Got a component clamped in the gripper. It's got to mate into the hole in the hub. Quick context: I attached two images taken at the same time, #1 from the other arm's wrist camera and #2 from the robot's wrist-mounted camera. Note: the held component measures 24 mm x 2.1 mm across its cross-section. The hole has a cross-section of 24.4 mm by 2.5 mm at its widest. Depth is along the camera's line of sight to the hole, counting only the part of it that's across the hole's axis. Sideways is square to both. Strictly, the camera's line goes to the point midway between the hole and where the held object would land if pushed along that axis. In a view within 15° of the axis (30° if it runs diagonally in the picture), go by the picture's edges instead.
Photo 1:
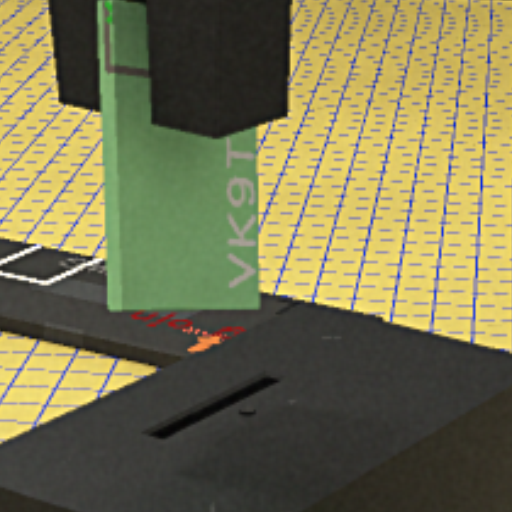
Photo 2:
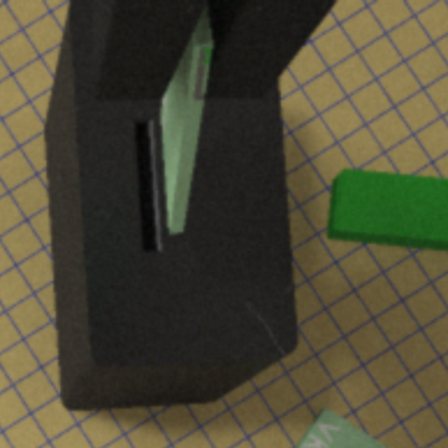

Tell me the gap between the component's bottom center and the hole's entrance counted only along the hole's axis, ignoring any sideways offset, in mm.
13.1 mm

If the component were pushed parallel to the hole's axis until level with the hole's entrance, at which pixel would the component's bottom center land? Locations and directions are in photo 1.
[189, 417]

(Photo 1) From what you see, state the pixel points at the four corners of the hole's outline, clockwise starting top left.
[145, 432], [266, 372], [283, 377], [162, 437]

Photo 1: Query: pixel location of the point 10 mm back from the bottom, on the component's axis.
[184, 219]

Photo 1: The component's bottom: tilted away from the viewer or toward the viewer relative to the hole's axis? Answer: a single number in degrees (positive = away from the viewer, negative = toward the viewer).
-18

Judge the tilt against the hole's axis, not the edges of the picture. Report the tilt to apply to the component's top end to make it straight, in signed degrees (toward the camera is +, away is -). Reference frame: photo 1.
+18°

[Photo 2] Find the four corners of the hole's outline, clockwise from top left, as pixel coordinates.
[136, 121], [150, 120], [158, 249], [144, 250]

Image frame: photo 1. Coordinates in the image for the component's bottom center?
[187, 310]

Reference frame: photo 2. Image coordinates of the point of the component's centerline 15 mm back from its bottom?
[181, 93]

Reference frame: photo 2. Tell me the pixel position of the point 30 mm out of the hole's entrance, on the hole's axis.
[207, 66]

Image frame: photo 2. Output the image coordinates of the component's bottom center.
[171, 173]

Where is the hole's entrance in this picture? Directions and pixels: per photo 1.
[216, 403]

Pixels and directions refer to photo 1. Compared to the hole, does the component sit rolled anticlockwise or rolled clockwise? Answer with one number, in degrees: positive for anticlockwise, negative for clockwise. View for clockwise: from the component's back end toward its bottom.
-3

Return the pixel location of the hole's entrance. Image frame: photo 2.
[147, 185]

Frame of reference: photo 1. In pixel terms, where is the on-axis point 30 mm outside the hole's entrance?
[212, 150]

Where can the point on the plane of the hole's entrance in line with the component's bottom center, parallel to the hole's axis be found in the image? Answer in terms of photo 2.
[149, 213]

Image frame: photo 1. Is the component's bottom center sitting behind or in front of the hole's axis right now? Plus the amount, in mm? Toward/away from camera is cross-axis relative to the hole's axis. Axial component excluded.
In front, 4.3 mm

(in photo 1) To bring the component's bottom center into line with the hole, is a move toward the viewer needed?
No

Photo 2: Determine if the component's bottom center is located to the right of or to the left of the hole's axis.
Right
